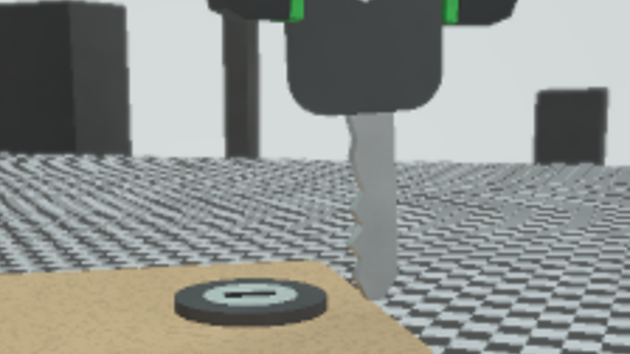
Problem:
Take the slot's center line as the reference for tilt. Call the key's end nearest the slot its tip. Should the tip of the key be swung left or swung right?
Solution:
It should be swung left.
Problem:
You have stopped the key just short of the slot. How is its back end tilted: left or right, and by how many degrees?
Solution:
Left, 2°
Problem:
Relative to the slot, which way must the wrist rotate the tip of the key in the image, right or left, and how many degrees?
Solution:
Left, 2 degrees
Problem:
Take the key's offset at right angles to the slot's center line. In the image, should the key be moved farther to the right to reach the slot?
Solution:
No
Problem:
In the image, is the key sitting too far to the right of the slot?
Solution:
Yes
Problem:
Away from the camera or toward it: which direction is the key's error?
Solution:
Toward the camera.
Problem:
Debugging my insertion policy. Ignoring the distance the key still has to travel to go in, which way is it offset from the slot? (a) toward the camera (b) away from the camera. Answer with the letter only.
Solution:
a
